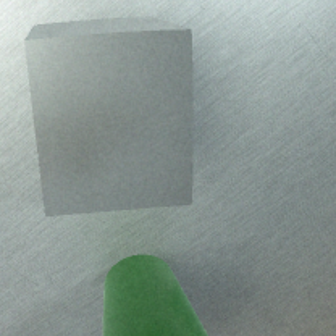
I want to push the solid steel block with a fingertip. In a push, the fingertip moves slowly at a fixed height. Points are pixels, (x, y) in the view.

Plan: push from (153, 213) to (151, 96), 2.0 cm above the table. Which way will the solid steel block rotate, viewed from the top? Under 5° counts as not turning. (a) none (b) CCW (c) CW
b
